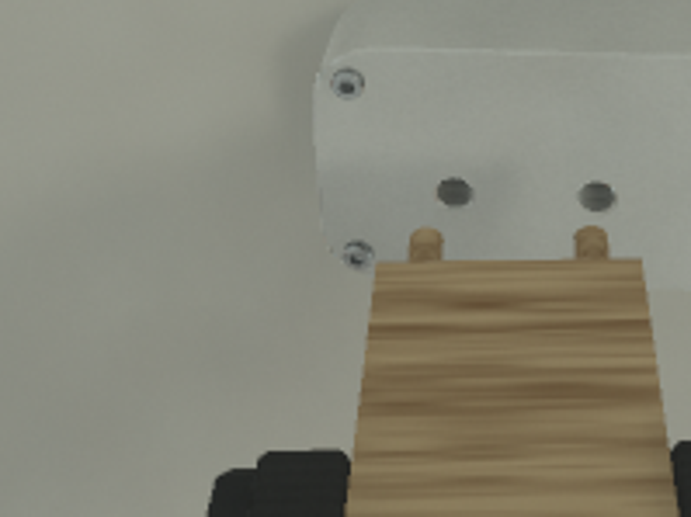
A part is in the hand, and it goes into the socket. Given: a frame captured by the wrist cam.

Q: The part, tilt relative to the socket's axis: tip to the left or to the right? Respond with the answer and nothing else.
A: Left

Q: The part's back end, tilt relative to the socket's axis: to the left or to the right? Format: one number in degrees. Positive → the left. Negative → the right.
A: -4

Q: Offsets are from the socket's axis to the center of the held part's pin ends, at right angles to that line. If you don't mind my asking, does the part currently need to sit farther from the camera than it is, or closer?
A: farther

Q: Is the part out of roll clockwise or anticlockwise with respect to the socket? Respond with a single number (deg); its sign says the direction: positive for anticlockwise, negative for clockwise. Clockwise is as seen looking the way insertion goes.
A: -1

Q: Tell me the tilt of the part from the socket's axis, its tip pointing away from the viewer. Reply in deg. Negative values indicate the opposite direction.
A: -3

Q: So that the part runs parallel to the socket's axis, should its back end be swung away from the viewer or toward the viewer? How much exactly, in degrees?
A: 3° toward

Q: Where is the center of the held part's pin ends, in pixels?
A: (508,235)

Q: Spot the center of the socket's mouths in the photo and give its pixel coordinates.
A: (525,197)

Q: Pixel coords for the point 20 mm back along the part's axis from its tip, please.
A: (510,391)

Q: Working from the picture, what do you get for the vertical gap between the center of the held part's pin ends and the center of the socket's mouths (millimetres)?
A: 18.1

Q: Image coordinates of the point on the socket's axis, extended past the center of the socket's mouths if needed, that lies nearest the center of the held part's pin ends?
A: (518,304)

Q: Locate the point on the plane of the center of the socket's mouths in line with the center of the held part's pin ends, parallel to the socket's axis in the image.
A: (516,133)
